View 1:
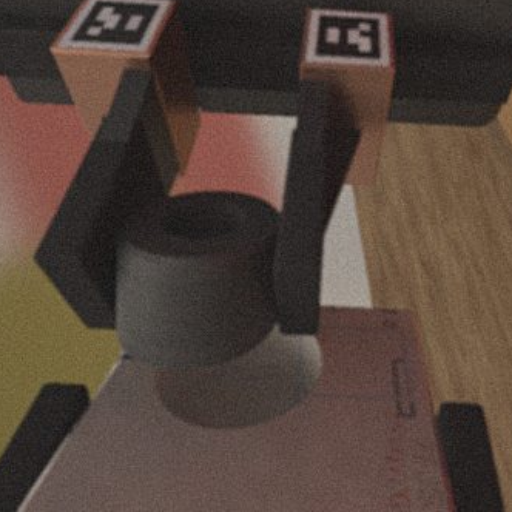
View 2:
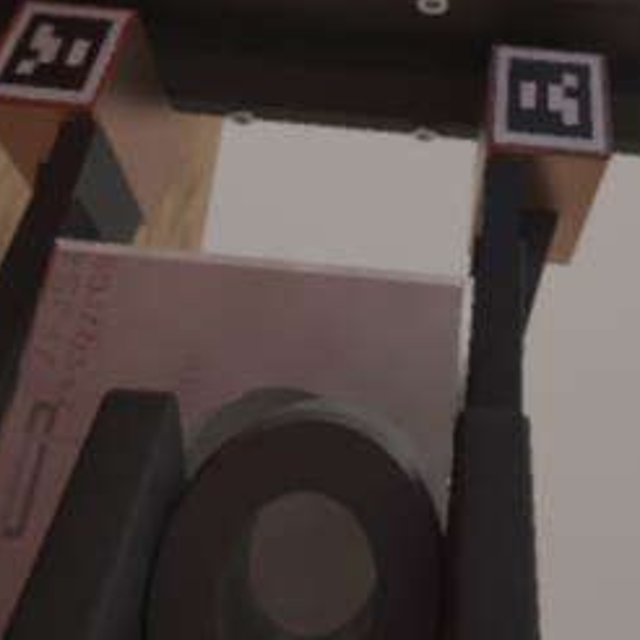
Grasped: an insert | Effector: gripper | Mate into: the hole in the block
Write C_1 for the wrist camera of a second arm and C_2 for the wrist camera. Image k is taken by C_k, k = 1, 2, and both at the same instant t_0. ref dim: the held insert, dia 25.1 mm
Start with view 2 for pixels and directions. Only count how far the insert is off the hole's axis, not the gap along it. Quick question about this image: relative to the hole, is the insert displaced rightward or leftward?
It's displaced rightward.

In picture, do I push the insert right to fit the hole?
No

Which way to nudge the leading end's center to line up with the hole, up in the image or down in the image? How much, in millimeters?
Down, 0.3 mm

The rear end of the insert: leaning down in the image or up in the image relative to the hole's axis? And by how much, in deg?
Up, 1°
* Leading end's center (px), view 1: [202, 312]
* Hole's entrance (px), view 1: [241, 360]
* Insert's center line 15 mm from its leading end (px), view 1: [204, 224]
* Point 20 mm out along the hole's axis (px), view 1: [246, 245]
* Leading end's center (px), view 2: [316, 548]
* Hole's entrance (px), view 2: [263, 534]
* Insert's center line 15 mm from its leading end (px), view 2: [297, 588]
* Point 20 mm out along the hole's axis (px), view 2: [223, 584]
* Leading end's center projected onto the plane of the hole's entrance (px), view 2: [325, 530]
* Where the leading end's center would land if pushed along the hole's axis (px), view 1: [200, 362]
